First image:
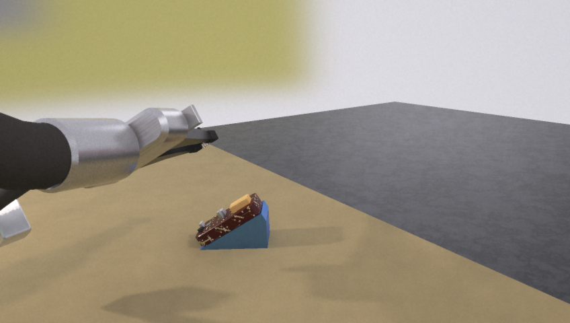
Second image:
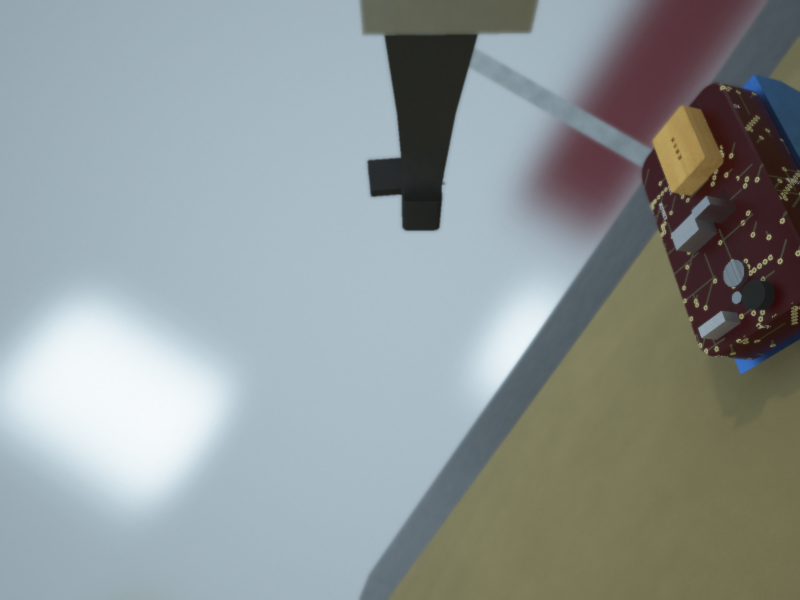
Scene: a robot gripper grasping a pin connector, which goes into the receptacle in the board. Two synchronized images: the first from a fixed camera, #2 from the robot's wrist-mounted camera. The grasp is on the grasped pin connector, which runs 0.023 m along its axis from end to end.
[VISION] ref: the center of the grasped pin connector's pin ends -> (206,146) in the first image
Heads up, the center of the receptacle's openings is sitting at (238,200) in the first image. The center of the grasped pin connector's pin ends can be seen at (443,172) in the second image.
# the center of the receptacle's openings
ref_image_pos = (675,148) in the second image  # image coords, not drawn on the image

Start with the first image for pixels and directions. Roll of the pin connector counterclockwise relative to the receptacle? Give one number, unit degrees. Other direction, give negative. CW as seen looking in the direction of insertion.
-9
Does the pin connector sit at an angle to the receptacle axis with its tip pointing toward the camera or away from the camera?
Toward
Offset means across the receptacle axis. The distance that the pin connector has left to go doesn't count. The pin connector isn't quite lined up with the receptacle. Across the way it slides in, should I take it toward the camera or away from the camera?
toward
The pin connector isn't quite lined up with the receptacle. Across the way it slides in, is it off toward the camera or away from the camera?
away
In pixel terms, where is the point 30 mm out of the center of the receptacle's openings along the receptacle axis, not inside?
(223,178)
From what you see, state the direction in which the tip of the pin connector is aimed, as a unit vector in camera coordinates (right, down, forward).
[0.57, 0.82, -0.07]
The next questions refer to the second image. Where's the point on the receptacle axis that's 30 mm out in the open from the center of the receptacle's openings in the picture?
(588,130)
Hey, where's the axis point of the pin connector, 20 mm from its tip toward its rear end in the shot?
(378,177)
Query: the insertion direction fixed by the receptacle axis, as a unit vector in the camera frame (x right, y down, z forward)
[0.96, 0.11, 0.25]
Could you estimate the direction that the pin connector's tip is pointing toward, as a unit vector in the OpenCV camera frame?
[0.99, -0.09, 0.06]
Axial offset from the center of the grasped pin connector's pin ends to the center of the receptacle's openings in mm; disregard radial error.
67 mm
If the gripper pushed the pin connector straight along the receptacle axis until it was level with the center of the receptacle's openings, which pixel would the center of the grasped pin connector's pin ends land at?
(632,205)
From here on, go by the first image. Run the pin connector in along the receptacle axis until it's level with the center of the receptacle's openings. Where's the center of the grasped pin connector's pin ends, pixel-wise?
(239,194)
